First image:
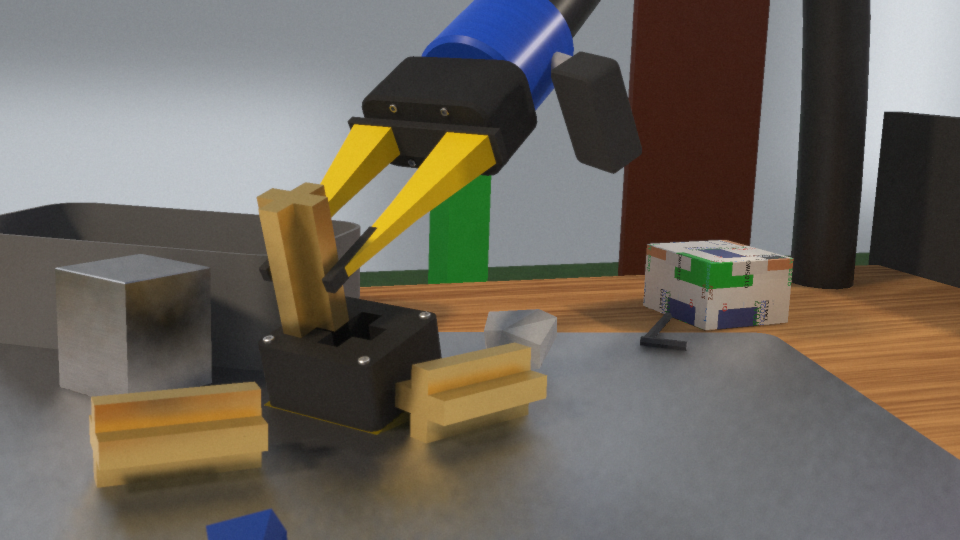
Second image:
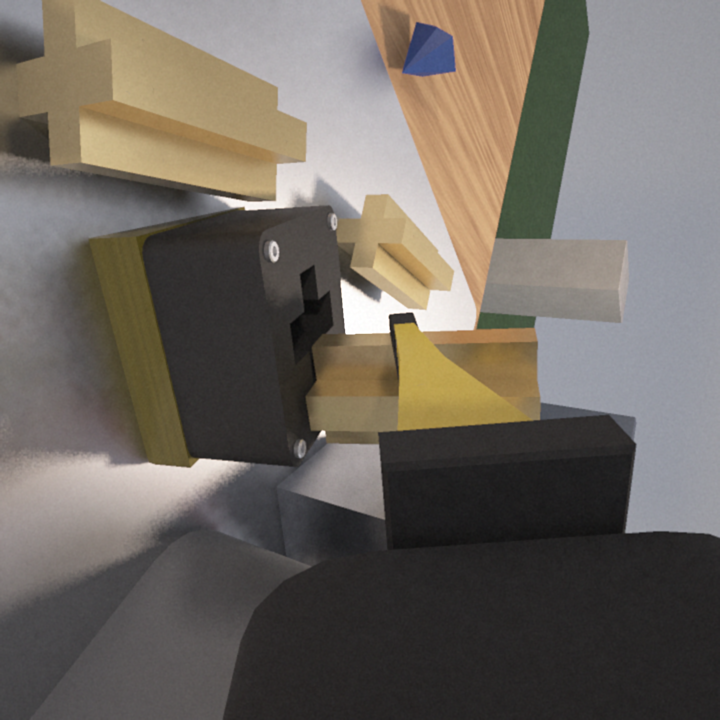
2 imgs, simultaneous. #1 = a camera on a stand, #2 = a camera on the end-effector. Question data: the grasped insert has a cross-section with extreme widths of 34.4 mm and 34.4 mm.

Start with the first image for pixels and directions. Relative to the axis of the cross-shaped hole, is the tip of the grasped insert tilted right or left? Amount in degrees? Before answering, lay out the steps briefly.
Tip at (314, 319)
50 mm back along its center line: (297, 228)
If it were straight, that would be at (298, 226)
The difference has a component of 1.0 px left
At about 2.11 px/mm, that's 1.0 / 2.11 = 0.5 mm
Its tail end leans asin(0.5 / 50) = 1° that way, so its tip points right
Answer: right, 1°
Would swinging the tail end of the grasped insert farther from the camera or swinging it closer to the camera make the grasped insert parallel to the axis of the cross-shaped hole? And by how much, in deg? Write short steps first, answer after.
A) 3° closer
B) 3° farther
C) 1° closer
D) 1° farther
Tip at (314, 319)
50 mm back along its center line: (297, 228)
If it were straight, that would be at (298, 226)
The difference has a component of 1.8 px closer to the camera
At about 0.71 px/mm, that's 1.8 / 0.71 = 2.5 mm
Its tail end leans asin(2.5 / 50) = 3° that way, so its tip points farther from the camera
Answer: B
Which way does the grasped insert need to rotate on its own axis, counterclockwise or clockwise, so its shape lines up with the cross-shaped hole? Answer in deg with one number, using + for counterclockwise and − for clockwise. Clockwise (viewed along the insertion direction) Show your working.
Across its tip, its midline runs from (288, 313) to (342, 325)
Matched to the cross-shaped hole, that would run from (288, 313) to (342, 325)
So it's rolled about 0°
Answer: 0
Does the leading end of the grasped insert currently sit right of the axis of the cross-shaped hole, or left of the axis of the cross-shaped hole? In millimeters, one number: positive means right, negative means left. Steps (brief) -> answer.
Tip at (314, 319), cross-shaped hole at (350, 328)
Gap along the axis ≈ 1.1 mm
Pushed straight in, it lands at (315, 321)
Its miss has a component of 33.1 px left
Scale that way ≈ 2.05 px/mm
Offset = 33.1 / 2.05 = 16.1 mm
Answer: -16.1
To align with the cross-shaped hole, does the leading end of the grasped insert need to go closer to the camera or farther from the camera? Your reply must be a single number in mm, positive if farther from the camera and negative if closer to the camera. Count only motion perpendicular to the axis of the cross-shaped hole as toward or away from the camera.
-15.5
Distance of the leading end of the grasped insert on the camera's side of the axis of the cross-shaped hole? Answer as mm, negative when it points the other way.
-15.5
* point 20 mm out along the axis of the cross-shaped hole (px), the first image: (344, 291)
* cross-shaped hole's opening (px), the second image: (314, 324)
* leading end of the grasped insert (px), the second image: (324, 389)
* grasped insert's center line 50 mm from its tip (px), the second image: (479, 388)
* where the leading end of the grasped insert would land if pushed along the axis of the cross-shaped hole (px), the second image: (321, 389)
